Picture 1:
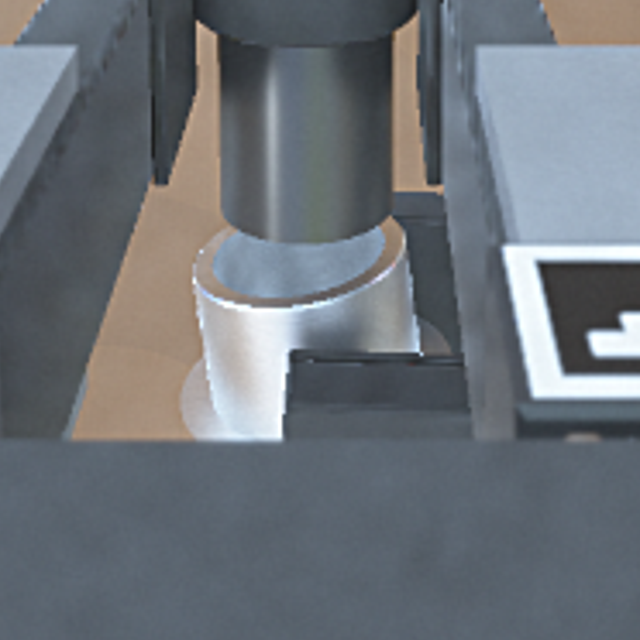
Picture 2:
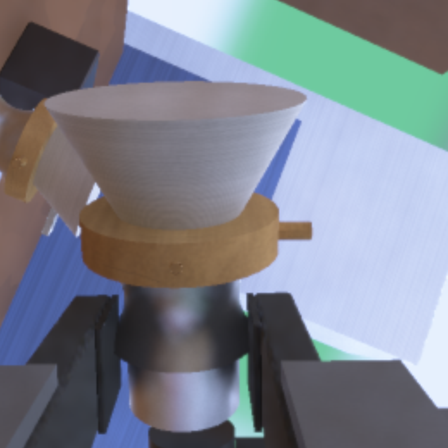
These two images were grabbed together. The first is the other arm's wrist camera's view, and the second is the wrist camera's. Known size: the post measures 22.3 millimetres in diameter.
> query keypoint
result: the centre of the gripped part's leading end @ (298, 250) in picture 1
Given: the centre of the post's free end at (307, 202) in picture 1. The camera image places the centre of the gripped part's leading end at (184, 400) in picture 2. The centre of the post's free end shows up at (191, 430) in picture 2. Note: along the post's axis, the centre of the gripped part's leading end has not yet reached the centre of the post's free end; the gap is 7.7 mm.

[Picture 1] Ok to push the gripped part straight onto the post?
No. Swing the gripped part's rear end 7 degrees left, pivoting on its leading end. Shift the gripped part 1 mm right and 2 mm towards the camera. Then push it straight on.
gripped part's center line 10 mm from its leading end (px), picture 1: (308, 320)
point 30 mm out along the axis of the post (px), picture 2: (189, 317)
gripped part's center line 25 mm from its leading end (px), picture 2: (182, 310)
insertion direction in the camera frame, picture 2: [0.02, 0.99, 0.17]
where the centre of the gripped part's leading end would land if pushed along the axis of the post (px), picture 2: (185, 428)
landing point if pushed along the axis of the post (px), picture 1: (298, 196)
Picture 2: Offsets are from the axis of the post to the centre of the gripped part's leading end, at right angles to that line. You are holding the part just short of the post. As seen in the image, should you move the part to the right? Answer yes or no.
Yes
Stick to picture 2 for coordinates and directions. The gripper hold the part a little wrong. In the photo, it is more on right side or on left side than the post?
Left side
